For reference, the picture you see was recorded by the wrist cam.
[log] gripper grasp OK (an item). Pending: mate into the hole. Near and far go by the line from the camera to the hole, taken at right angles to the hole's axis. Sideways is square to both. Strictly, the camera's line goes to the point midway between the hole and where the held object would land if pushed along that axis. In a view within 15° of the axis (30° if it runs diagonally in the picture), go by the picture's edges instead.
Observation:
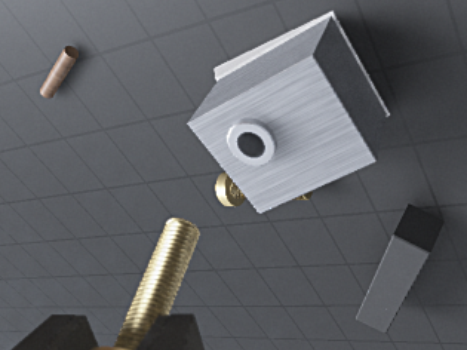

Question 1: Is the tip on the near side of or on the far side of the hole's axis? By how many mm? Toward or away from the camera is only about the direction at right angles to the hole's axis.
Near side, 5.7 mm
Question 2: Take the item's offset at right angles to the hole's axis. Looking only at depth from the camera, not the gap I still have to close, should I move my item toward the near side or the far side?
Toward the far side.
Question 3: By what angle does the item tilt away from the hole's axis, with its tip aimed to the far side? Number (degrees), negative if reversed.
-13
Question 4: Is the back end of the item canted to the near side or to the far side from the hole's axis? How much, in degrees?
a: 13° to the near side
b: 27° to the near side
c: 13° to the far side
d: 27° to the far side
c
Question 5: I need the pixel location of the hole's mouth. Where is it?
(251, 145)
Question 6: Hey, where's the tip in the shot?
(183, 228)
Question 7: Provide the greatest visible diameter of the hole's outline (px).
31 px
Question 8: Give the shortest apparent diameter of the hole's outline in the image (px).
24 px
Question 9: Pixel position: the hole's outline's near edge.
(257, 134)
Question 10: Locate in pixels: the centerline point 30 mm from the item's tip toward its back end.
(140, 334)
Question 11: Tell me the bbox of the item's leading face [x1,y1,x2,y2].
[167, 217, 199, 238]
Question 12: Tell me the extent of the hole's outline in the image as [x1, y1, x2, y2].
[236, 131, 265, 158]
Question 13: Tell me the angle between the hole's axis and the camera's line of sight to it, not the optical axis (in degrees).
33°
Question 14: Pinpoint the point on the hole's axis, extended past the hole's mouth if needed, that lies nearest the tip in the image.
(194, 253)
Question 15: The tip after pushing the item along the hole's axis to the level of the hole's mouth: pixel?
(244, 122)
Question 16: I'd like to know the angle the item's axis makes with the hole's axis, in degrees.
14°
